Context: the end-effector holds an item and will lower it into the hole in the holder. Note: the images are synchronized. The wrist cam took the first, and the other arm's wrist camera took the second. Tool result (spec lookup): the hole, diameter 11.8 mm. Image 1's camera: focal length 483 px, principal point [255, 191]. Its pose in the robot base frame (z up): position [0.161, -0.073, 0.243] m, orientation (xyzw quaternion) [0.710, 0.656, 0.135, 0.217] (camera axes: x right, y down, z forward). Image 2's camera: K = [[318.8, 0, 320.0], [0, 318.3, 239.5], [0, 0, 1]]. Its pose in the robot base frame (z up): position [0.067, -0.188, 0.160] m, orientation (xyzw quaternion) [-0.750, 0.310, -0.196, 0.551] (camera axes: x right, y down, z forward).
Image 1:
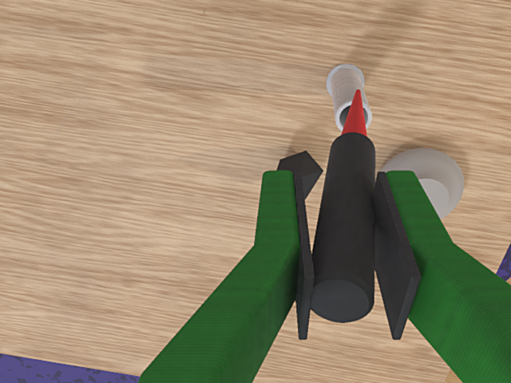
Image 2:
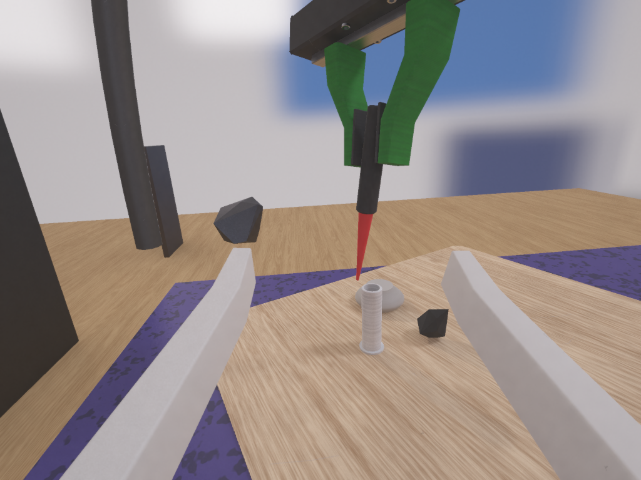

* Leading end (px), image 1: [358, 91]
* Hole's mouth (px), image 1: [353, 118]
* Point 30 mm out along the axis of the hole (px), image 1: [360, 147]
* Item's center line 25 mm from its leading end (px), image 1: [355, 118]
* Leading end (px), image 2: [357, 279]
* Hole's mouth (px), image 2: [371, 287]
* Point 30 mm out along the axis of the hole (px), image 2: [371, 248]
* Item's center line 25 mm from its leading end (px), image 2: [361, 246]
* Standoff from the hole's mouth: 11.3 mm
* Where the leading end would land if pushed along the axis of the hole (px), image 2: [357, 294]
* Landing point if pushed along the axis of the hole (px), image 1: [355, 83]

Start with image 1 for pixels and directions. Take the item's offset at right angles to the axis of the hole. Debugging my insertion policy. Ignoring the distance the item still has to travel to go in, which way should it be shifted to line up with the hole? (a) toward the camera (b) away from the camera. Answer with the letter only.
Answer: b

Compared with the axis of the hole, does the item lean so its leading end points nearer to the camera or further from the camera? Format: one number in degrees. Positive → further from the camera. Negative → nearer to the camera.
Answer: -1

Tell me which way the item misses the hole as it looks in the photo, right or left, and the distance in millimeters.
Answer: Right, 4.2 millimeters

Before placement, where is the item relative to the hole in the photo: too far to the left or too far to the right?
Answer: It's too far to the right.

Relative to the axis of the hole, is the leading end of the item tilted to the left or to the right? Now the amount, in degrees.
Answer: 7° right

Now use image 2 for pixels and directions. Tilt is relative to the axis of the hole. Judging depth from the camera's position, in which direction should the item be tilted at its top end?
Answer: Away from the camera's position

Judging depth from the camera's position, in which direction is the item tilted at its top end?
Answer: Toward the camera's position

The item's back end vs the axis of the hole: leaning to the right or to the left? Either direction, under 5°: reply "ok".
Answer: Right

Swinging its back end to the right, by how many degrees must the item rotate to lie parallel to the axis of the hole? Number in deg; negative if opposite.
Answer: -7
